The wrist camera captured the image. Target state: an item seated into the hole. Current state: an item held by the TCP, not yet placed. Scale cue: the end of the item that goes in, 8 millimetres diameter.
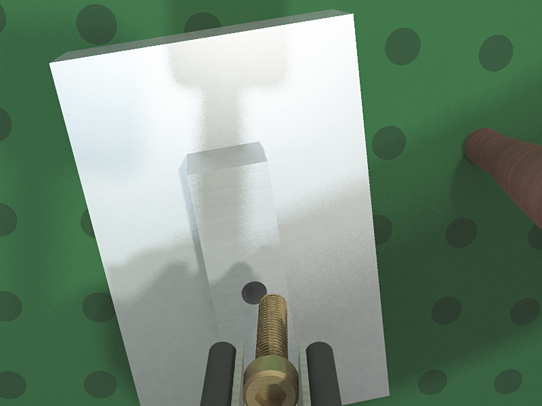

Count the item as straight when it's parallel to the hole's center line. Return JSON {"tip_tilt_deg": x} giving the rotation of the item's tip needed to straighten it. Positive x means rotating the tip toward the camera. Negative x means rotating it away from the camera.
{"tip_tilt_deg": 1.8}
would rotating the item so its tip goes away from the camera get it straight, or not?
no
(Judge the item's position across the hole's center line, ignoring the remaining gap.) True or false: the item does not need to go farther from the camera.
False
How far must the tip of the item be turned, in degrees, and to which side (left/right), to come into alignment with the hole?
7.7 degrees, left
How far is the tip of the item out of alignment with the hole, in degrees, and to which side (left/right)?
7.7 degrees, right
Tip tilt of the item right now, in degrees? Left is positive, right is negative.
-7.7°
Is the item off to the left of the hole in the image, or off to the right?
It's off to the right.
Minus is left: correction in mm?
-4.8 mm
